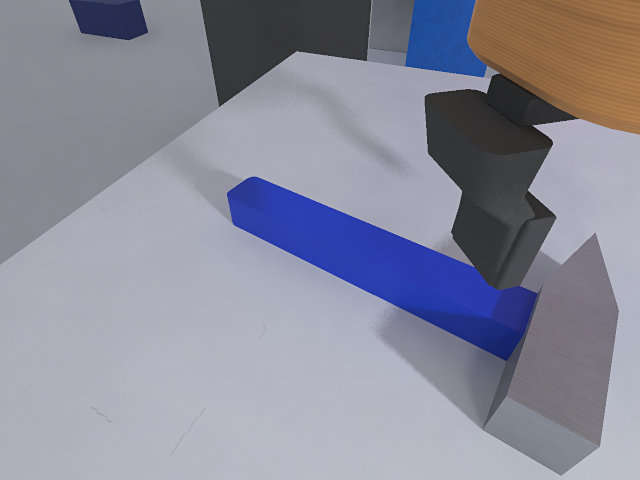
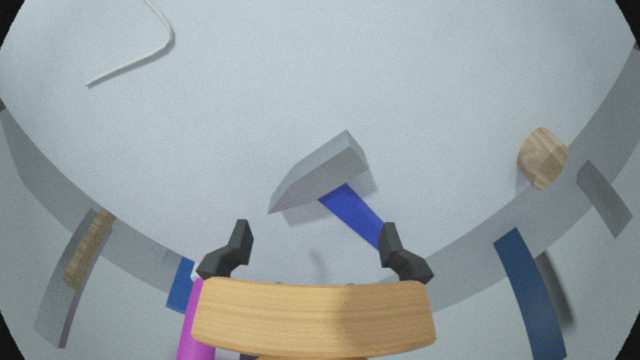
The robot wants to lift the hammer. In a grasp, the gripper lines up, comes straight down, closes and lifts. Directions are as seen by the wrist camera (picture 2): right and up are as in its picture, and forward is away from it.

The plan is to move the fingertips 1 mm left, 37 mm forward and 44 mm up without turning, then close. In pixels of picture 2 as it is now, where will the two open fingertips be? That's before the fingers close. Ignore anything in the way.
(262, 168) and (367, 170)

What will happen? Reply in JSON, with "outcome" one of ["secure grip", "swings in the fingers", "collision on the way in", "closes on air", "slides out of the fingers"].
{"outcome": "secure grip"}

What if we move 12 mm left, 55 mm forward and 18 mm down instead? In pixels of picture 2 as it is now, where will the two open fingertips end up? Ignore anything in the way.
(257, 234) and (351, 237)

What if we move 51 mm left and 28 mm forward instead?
(208, 219) and (309, 225)

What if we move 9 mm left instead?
(239, 228) and (367, 232)

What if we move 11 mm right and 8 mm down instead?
(266, 241) and (393, 242)

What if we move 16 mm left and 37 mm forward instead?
(246, 219) and (350, 222)

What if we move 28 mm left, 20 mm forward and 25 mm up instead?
(226, 192) and (338, 195)

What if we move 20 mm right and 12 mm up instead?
(278, 212) and (406, 213)

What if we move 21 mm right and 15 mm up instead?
(280, 209) and (408, 210)
